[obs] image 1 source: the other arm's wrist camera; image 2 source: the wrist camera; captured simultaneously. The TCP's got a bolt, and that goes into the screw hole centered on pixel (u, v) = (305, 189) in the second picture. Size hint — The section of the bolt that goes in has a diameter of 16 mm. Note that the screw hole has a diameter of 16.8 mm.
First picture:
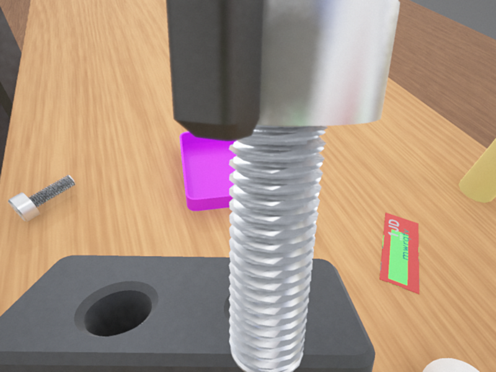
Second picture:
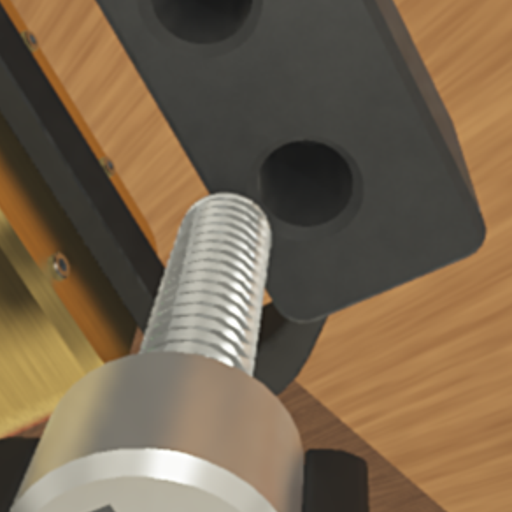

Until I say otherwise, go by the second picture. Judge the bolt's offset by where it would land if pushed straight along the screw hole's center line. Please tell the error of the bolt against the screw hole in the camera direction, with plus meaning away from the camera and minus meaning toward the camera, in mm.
+8.7 mm

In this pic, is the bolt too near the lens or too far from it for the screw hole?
Too far

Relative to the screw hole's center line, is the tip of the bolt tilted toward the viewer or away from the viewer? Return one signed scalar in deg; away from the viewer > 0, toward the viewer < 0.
0

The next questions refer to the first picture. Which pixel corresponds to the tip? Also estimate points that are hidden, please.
(266, 347)

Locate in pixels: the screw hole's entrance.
(262, 307)

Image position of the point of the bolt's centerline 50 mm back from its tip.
(278, 108)

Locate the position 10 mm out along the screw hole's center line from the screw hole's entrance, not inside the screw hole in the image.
(263, 275)

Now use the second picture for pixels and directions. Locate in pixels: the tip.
(226, 231)

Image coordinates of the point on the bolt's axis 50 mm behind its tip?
(173, 464)

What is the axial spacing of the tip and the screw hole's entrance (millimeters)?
2.8 mm

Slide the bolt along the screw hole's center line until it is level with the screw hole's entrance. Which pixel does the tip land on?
(228, 223)

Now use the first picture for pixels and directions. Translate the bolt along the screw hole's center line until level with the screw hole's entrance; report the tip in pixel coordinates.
(265, 356)

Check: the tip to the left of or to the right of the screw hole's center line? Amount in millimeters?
right, 1.4 mm

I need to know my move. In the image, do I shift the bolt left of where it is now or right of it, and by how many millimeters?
Left of it, 1.4 mm
